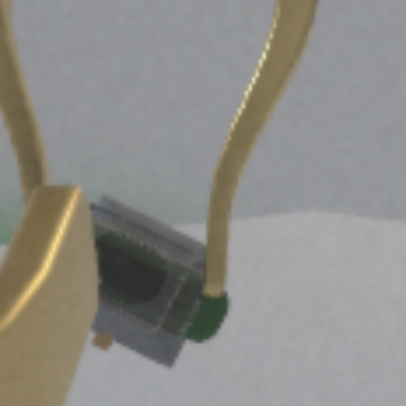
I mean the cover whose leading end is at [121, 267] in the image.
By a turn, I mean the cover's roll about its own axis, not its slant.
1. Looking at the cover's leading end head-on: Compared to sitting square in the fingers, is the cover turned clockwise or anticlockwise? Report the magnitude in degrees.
Clockwise, 24°
